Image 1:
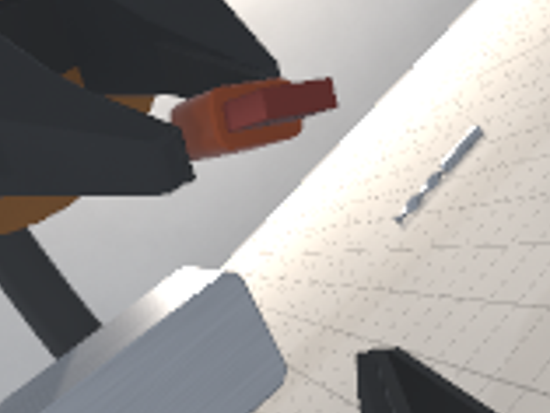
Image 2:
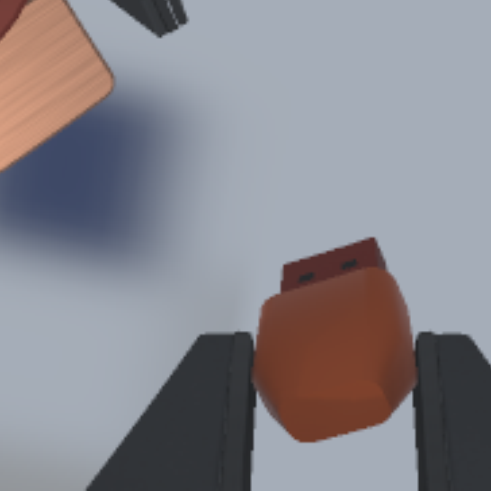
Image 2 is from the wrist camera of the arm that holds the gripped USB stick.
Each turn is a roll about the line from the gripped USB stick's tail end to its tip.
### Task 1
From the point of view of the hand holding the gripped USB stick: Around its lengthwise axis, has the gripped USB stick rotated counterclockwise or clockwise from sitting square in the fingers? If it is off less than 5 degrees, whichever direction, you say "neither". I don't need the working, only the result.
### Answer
counterclockwise

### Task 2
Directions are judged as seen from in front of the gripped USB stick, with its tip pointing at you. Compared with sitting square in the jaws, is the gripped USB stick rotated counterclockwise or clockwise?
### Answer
clockwise

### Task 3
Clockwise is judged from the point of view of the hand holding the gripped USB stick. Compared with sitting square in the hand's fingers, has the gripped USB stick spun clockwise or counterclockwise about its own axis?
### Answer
counterclockwise
